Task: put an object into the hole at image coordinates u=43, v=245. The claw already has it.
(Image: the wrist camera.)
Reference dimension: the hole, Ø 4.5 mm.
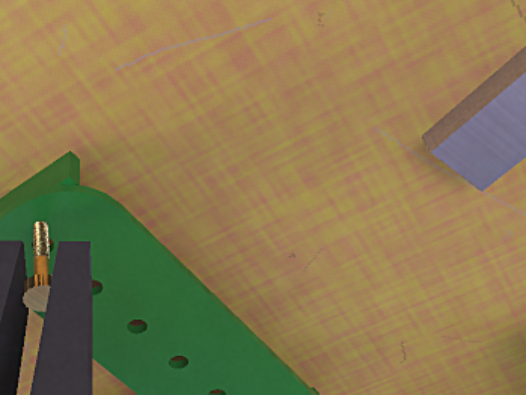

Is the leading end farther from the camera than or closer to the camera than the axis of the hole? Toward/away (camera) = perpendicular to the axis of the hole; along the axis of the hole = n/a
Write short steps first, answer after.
Leading end at (40, 226), hole at (43, 245)
Gap along the axis ≈ 1.6 mm
Pushed straight in, it lands at (40, 220)
Its miss has a component of 24.1 px closer to the camera
Scale that way ≈ 3.85 px/mm
Offset = 24.1 / 3.85 = 6.3 mm
Answer: Closer

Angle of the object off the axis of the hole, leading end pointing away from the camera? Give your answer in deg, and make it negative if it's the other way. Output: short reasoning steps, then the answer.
If it were straight, the object would be seen about 40° from end-on
It's seen about 44° from end-on
Its tail end leans 44 - 40 = 4° farther from the camera, so its leading end points closer to the camera
Answer: -4

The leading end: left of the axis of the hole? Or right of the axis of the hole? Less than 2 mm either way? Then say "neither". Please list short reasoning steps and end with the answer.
Leading end at (40, 226), hole at (43, 245)
Gap along the axis ≈ 1.6 mm
Pushed straight in, it lands at (40, 220)
Its miss has a component of 3.9 px left
Scale that way ≈ 5.11 px/mm
Offset = 3.9 / 5.11 = 0.8 mm
Answer: neither
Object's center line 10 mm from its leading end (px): (41, 263)
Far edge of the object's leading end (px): (40, 231)
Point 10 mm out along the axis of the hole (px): (40, 280)
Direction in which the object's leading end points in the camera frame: [-0.11, -0.66, 0.74]
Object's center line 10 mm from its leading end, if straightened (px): (37, 261)
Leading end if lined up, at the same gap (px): (42, 250)
